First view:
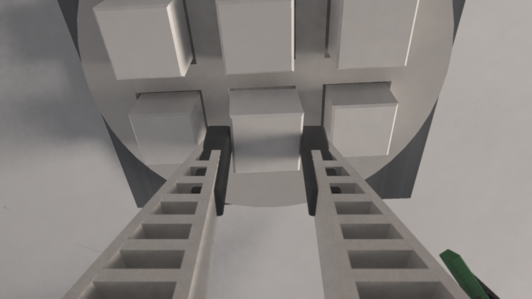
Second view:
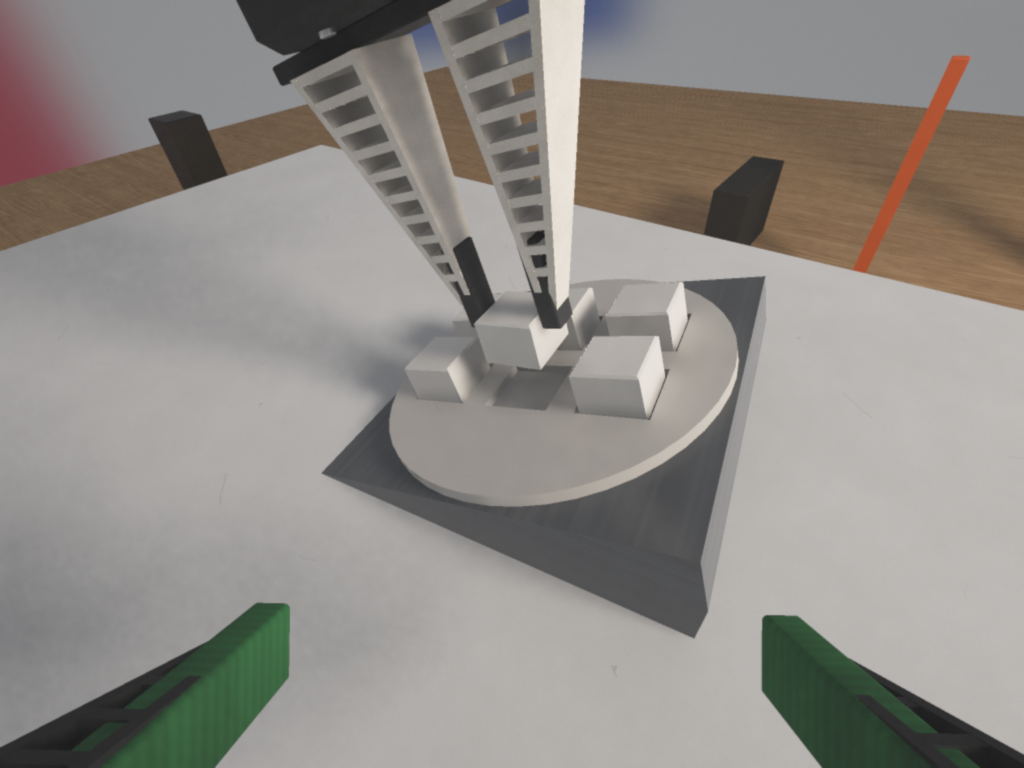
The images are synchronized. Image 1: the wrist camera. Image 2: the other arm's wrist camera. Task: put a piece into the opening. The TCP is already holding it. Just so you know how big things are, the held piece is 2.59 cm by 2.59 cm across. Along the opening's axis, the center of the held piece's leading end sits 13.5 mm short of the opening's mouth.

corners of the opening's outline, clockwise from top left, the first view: (228, 88), (295, 85), (295, 141), (235, 143)
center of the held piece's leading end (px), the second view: (528, 349)

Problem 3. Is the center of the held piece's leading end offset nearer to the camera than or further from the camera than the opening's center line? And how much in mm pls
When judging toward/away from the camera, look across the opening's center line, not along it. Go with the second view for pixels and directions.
further, 6 mm
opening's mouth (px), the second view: (529, 385)

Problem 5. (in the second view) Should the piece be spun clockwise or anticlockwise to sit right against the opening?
anticlockwise

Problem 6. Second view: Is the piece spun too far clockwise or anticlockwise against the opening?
clockwise
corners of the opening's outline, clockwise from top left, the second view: (515, 364), (572, 366), (545, 410), (484, 405)
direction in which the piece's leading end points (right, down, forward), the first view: [-0.07, -0.59, 0.81]
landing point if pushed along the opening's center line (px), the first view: (263, 101)
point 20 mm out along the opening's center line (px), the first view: (263, 141)
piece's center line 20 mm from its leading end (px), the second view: (517, 308)
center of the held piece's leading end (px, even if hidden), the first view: (263, 117)
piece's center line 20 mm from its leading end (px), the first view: (266, 144)
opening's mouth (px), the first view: (263, 116)

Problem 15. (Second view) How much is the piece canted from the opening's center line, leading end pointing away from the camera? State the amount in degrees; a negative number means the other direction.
3

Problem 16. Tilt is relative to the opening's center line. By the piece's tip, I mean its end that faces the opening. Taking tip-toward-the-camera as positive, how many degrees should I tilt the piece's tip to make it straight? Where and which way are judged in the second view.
3 degrees
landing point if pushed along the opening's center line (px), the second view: (537, 374)
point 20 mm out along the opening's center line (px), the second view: (515, 347)

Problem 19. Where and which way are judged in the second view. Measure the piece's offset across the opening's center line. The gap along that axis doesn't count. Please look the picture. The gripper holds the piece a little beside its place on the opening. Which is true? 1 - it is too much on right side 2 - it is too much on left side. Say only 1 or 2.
1

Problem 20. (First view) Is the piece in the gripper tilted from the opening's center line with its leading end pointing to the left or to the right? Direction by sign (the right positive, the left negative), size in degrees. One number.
-4

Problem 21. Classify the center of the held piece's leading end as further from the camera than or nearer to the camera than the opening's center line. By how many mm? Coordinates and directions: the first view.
nearer, 8 mm

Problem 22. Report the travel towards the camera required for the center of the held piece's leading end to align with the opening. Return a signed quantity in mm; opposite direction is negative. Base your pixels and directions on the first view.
-8
